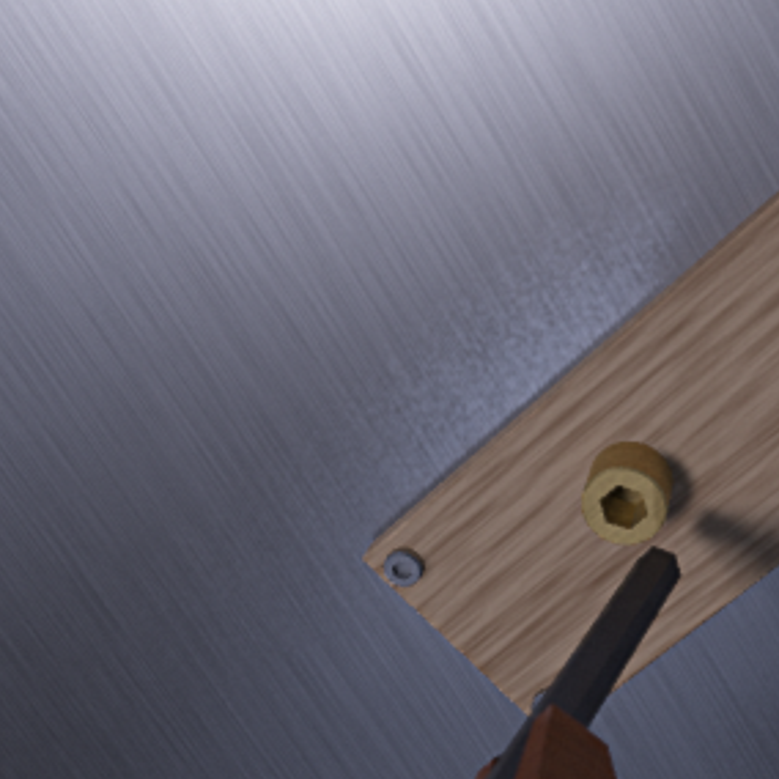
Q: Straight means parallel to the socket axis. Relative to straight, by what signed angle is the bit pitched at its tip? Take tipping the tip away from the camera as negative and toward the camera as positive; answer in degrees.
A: -2°
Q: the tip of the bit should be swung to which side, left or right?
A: left
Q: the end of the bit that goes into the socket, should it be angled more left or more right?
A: left
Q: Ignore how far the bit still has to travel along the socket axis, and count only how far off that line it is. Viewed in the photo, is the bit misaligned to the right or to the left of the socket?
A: Right
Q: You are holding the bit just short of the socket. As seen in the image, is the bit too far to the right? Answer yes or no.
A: Yes
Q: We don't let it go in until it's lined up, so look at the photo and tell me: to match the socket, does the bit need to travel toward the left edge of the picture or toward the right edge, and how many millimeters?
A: Toward the left edge, 7.5 mm
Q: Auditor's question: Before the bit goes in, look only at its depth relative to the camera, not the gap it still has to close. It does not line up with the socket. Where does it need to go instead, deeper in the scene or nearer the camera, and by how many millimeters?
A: Nearer the camera, 3.7 mm
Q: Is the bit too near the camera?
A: No
